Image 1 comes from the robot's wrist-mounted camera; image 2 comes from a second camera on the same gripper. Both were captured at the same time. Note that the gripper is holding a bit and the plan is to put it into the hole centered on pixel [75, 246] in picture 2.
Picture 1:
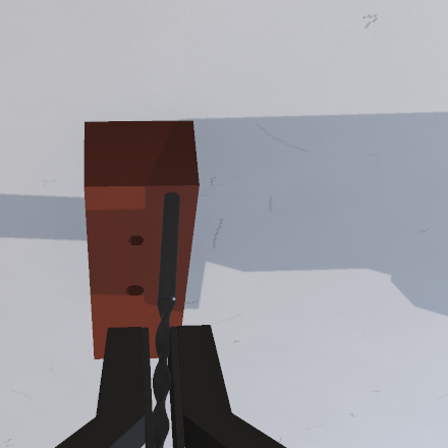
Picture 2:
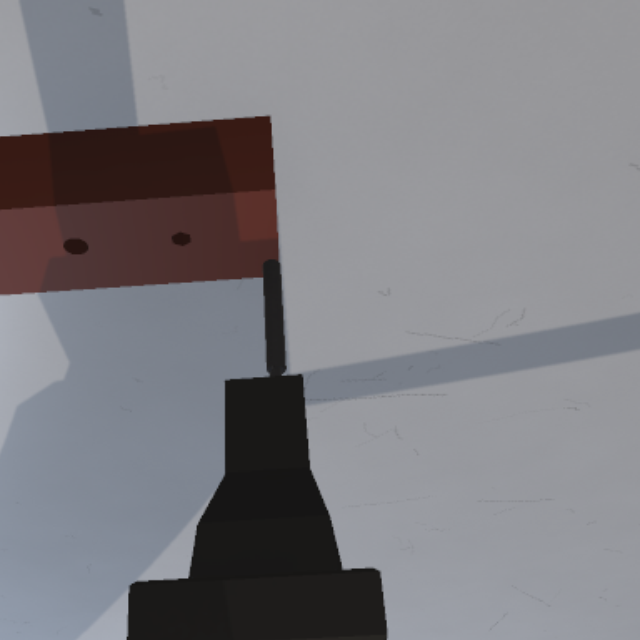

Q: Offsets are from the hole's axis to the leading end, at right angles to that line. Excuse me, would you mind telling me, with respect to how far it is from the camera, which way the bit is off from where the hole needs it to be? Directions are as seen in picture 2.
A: Too far from the camera

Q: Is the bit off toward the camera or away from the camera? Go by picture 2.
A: away from the camera

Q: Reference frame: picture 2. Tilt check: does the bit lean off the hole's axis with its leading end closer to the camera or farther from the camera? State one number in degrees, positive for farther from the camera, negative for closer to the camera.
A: 5

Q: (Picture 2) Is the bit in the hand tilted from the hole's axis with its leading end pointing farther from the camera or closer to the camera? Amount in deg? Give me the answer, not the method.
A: 5 deg farther

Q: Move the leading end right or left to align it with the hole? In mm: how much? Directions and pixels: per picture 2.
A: 33.5 mm left

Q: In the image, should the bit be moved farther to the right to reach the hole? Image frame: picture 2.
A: No

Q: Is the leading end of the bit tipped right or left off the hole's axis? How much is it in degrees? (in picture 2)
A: 1 deg right
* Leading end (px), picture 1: (172, 196)
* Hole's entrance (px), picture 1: (134, 290)
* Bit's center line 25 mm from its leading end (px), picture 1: (166, 308)
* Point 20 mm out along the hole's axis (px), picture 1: (137, 368)
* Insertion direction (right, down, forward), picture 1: [-0.02, -0.85, 0.52]
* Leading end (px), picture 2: (271, 264)
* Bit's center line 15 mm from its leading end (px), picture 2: (274, 329)
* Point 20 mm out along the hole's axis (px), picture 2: (67, 343)
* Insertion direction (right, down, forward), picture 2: [-0.02, -0.85, 0.52]
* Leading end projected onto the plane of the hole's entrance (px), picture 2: (271, 258)
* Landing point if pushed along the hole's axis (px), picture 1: (171, 190)

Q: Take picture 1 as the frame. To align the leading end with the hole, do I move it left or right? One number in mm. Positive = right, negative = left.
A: -8.6

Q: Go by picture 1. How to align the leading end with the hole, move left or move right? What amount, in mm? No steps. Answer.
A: 8.6 mm left
